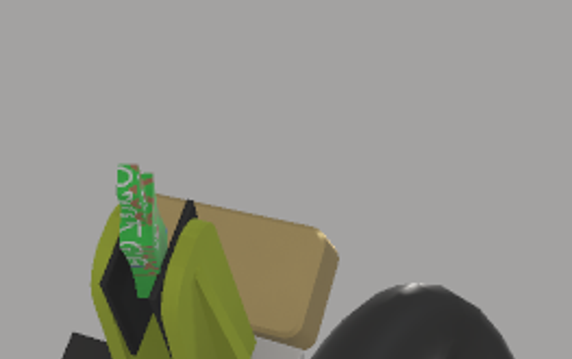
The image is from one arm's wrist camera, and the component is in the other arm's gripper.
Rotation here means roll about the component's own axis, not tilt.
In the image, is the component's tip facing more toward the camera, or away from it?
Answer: Toward
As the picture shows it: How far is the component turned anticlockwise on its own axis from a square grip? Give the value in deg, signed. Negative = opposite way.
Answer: 19
